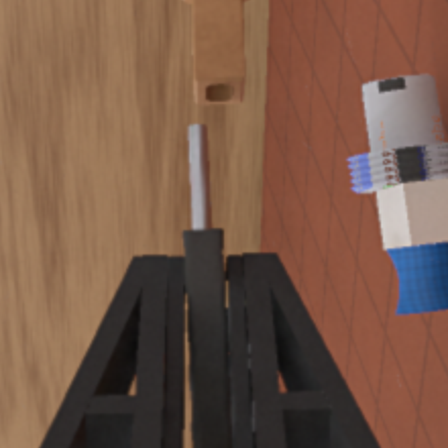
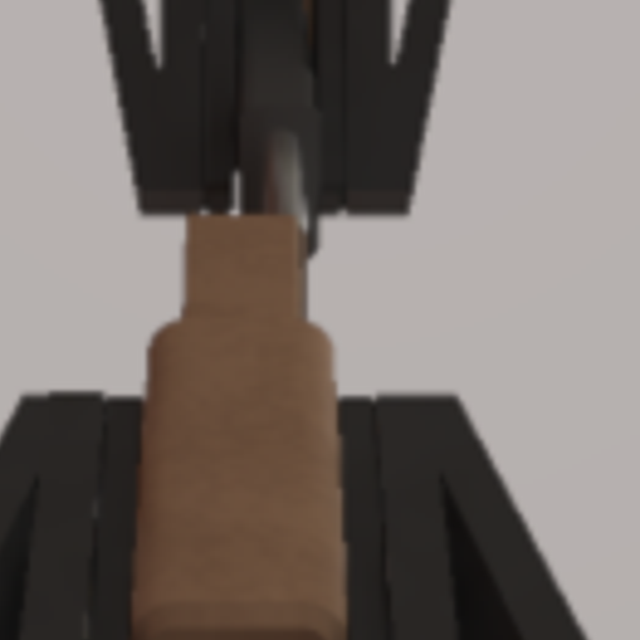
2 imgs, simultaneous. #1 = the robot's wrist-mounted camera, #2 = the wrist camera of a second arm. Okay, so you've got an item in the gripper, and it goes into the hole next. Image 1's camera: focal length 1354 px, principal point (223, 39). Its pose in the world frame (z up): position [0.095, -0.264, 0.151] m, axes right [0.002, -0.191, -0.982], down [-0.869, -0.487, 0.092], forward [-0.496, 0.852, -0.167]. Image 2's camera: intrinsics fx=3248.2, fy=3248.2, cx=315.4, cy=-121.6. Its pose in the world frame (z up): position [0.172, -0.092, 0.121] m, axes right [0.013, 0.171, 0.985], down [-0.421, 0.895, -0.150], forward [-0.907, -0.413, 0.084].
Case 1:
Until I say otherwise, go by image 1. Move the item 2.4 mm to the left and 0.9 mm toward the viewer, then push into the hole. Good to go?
Not yet. That move goes the wrong way. Tilt the item's tail end 3 deg toward the viewer, pivoting on its tip. Move the item 2.4 mm to the right and 0.9 mm toward the viewer. Then guide it straight in.
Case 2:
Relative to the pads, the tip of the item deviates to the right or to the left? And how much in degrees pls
2 deg left
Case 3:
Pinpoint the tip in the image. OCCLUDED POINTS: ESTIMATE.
(197, 129)
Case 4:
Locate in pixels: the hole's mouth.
(219, 93)
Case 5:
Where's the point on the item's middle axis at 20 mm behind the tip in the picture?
(206, 316)
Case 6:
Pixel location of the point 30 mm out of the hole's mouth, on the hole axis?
(225, 375)
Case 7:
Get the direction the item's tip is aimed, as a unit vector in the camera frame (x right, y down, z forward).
[-0.05, -0.97, 0.25]
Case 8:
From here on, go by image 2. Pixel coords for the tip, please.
(288, 277)
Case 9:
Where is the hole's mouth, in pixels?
(241, 299)
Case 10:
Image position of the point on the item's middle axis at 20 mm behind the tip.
(274, 120)
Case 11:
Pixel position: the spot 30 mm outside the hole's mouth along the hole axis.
(242, 40)
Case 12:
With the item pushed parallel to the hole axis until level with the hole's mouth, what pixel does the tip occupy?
(289, 315)
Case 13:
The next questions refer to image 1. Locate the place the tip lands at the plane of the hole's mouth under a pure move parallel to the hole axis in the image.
(197, 95)
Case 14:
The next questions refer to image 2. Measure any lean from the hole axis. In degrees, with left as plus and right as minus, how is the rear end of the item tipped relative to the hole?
+2°
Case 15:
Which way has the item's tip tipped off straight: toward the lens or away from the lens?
Toward the lens, by 3°.
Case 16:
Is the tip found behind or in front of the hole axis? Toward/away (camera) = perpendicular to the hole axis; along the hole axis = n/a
behind
